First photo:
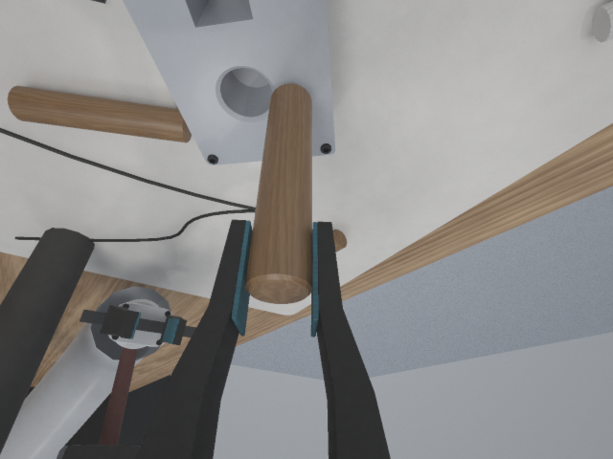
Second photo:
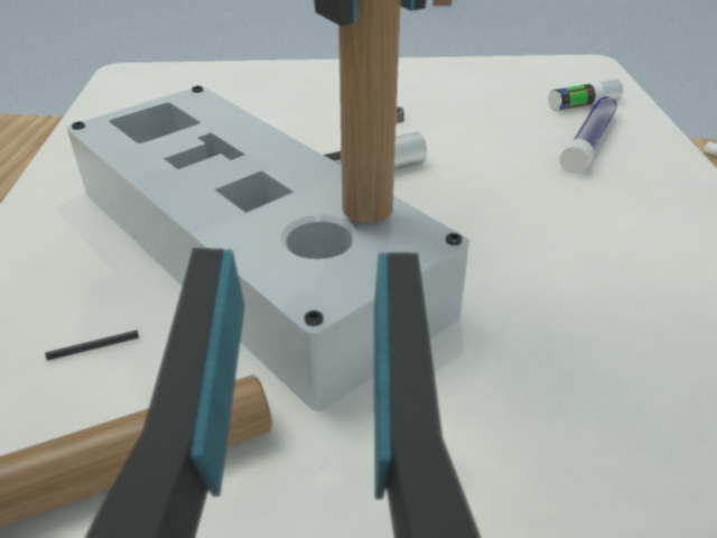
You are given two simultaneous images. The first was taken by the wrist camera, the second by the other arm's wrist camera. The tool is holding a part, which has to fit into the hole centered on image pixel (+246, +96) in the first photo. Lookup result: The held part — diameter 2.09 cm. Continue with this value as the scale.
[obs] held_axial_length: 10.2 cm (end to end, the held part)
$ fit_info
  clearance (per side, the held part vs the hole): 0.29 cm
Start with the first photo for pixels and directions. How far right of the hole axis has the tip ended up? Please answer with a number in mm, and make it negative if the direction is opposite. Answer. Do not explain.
22

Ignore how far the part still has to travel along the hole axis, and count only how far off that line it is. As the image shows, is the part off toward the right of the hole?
Yes

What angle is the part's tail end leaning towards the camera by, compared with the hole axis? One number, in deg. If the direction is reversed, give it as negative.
-0.3
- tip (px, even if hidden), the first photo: (291, 102)
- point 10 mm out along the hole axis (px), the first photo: (243, 107)
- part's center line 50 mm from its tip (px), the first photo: (286, 173)
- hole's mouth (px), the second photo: (319, 236)
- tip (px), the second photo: (367, 210)
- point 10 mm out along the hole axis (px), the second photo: (318, 214)
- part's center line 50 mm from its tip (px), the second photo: (368, 94)
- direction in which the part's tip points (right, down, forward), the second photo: [0.00, 0.79, 0.62]
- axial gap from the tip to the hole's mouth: 4 mm
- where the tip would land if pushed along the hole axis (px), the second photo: (367, 218)
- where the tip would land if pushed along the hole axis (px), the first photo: (291, 97)
